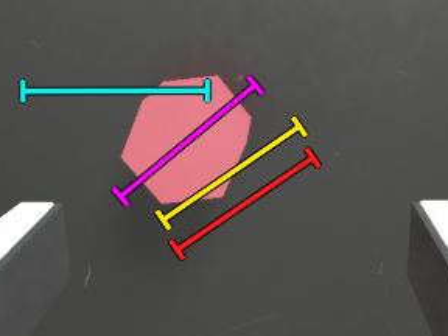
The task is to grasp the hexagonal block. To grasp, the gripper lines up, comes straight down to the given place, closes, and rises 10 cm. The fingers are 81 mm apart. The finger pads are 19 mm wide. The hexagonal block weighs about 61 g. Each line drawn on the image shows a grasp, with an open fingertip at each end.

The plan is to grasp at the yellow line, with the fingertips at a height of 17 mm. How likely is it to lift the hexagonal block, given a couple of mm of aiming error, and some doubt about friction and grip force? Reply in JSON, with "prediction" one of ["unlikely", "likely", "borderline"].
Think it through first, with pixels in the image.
Open fingertips: [163, 219] and [299, 126]
Way in: clear.
The fingers overlap it by 20 mm from their tips.
They meet a corner or a slope.
That's too steep for friction to hold.
Answer: {"prediction": "unlikely"}
